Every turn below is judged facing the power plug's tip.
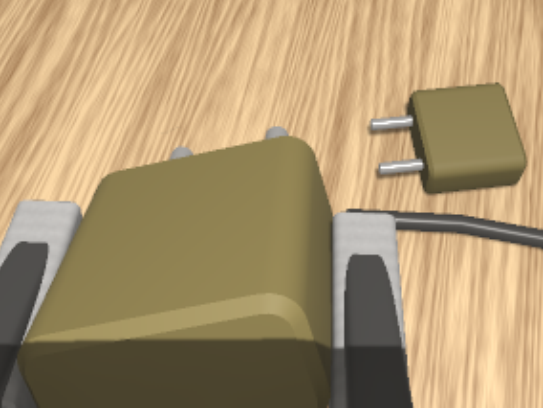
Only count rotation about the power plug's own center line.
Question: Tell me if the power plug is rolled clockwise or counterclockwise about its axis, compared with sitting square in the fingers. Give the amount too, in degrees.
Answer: clockwise, 17 degrees
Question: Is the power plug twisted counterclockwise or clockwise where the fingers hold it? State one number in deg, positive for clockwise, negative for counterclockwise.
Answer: 17
